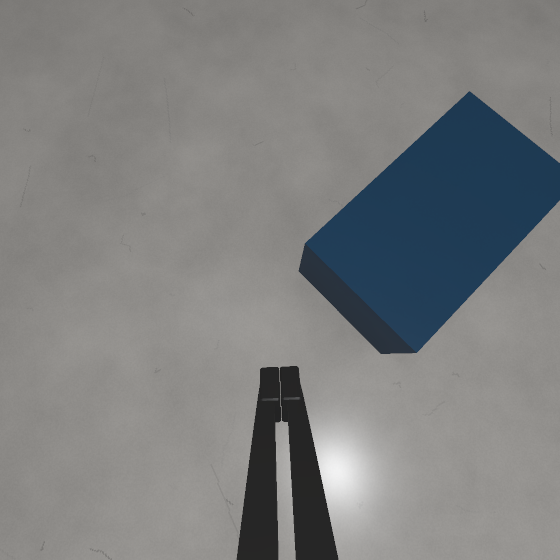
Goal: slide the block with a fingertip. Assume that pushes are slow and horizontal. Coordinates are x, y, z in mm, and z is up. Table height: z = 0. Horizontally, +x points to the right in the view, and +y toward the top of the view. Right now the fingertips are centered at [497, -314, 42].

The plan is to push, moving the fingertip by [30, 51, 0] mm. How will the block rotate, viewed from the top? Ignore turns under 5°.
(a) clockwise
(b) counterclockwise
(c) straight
a
